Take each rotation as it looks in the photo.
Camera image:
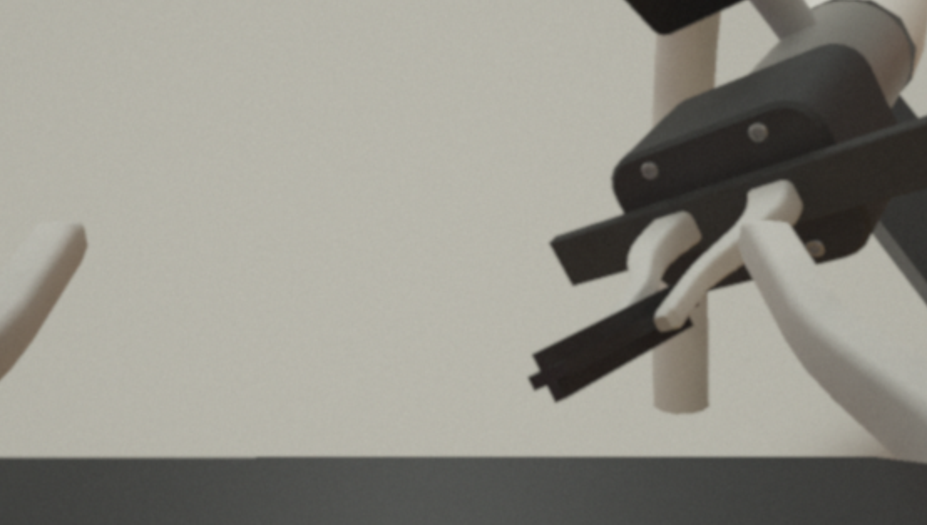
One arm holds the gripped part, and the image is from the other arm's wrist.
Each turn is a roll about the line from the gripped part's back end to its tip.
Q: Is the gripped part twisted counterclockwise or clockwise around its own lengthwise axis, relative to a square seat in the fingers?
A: Counterclockwise
